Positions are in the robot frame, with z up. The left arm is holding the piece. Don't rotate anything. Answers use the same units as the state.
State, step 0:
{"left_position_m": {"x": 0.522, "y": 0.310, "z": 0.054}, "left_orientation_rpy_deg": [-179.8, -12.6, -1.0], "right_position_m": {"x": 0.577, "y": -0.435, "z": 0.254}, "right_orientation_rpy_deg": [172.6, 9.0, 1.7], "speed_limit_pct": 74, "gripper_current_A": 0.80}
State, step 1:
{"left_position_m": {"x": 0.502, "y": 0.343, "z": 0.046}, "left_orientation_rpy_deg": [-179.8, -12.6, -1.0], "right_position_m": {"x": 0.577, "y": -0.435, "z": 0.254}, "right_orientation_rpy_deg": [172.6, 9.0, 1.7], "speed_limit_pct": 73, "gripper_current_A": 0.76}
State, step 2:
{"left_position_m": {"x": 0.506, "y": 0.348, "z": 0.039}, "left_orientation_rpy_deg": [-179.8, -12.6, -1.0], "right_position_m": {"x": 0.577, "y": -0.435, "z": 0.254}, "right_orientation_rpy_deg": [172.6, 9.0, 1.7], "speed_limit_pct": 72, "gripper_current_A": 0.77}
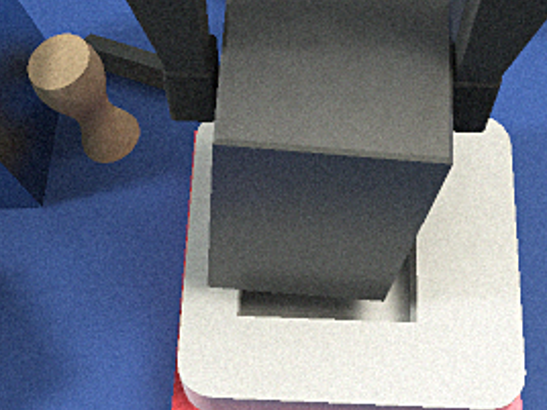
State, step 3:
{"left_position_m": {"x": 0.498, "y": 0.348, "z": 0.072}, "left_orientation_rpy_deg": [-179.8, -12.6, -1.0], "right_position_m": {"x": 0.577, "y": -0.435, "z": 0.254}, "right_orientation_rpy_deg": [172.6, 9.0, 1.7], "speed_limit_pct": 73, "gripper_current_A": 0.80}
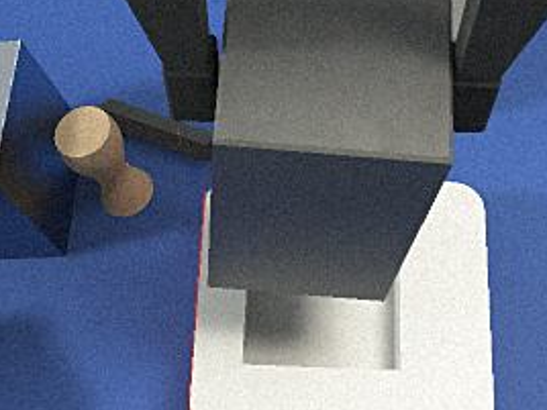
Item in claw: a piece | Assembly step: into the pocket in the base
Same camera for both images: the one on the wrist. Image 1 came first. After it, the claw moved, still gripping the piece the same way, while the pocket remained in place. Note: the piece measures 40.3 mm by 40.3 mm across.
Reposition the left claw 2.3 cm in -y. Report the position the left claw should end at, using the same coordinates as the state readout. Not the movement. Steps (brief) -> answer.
Now at {"x": 0.498, "y": 0.348, "z": 0.072}
Move by {"x": 0.000, "y": -0.023, "z": 0.000}
x: 0.498 + 0.000 = 0.498
y: 0.348 - 0.023 = 0.325
z: 0.072 + 0.000 = 0.072
=> {"x": 0.498, "y": 0.325, "z": 0.072}
